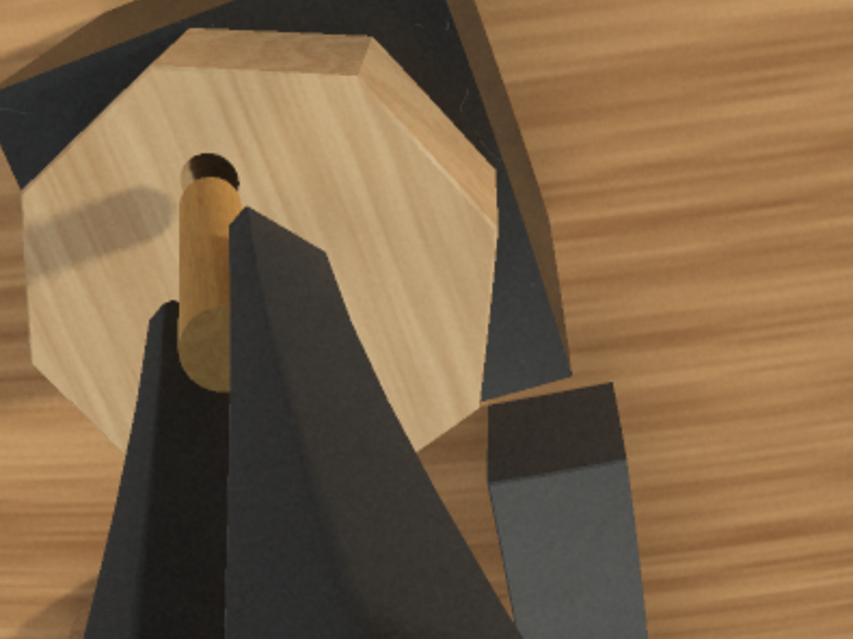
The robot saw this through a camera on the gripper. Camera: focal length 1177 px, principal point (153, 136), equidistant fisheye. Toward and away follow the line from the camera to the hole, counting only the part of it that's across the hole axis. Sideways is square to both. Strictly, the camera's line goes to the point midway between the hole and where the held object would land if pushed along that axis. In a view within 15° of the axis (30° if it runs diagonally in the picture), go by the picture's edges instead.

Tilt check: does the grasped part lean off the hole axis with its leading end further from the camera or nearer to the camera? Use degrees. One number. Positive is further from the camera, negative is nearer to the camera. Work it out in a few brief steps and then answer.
Leading end at (210, 207)
50 mm back along its center line: (221, 318)
If it were straight, that would be at (115, 364)
The difference has a component of 86.5 px nearer to the camera
At about 7.81 px/mm, that's 86.5 / 7.81 = 11.1 mm
Its tail end leans asin(11.1 / 50) = 13° that way, so its leading end points further from the camera
Answer: 13
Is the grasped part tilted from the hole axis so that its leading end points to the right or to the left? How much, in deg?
8 deg left
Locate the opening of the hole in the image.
(209, 181)
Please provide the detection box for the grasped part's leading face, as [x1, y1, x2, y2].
[179, 177, 241, 237]
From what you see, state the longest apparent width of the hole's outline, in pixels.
60
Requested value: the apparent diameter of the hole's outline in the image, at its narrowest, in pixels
55
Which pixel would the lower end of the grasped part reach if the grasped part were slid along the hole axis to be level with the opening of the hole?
(225, 182)
